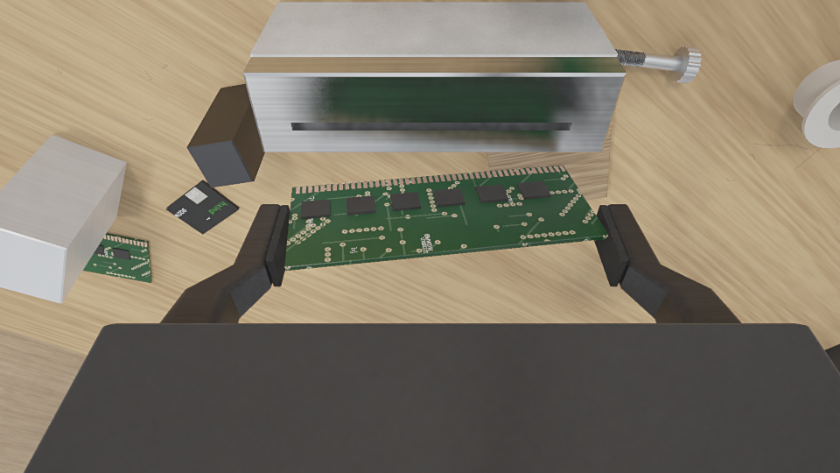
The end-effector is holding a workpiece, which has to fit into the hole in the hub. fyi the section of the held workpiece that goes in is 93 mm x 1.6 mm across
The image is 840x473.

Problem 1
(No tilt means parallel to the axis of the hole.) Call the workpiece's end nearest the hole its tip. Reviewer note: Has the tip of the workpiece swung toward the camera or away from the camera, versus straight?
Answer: The tip has swung 3.7° away from the camera.
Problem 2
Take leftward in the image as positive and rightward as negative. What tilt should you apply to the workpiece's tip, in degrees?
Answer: -8.1°
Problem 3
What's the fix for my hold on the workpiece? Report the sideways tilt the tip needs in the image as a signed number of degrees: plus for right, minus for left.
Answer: 8.1°
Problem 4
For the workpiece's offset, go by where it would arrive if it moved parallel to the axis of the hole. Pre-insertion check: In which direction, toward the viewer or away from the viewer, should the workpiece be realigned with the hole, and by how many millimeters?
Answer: Toward the viewer, 13.0 mm
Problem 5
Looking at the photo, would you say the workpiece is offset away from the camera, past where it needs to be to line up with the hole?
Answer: Yes
